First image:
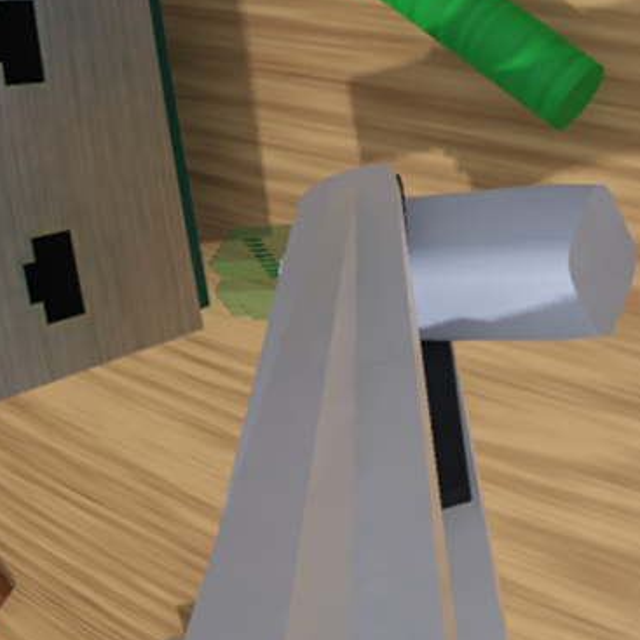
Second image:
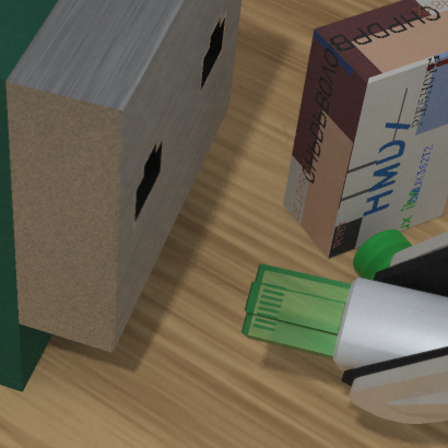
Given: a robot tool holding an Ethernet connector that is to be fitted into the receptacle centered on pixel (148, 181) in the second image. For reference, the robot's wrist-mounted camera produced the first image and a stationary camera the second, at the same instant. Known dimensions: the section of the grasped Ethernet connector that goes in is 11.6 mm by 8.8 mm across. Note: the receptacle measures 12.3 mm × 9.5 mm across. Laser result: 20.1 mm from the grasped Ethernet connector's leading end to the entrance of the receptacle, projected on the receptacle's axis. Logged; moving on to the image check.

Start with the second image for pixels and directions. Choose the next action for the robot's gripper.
Tilt the Ethernet connector's back end 3° toward the bottom of the picture and 4° further from the camera, pivoting on its leading end. Roll it 34° clockwise, as seen from its back end. Shift the Ethernet connector 14 mm toward the top of the picture and 9 mm nearer to the camera. Then push it straight in.
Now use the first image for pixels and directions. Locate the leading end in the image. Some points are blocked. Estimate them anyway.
(242, 275)
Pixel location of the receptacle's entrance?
(58, 276)
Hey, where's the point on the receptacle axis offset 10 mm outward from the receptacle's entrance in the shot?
(104, 272)
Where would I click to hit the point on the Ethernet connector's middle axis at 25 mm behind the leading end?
(383, 269)
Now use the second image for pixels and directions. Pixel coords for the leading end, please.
(253, 301)
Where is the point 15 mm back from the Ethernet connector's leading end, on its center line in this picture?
(346, 323)
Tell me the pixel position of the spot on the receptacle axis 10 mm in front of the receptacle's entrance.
(209, 197)
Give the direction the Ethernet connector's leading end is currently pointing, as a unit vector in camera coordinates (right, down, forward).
[-0.90, -0.22, 0.36]
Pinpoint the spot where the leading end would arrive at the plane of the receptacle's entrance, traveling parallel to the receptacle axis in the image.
(135, 266)
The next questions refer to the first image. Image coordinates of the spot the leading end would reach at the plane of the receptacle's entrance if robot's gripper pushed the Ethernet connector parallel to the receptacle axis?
(144, 282)
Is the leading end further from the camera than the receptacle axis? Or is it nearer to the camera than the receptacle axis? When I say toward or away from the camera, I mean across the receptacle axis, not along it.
further
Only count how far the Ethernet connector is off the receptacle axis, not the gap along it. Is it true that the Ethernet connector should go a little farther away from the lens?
No
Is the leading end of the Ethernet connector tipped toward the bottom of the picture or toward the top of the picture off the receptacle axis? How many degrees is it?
1° up
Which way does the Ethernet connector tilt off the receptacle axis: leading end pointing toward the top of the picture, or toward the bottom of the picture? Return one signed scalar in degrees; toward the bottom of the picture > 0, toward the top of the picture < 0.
-1
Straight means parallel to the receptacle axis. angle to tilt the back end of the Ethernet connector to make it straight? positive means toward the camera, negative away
-5°
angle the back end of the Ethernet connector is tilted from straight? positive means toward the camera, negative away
+5°
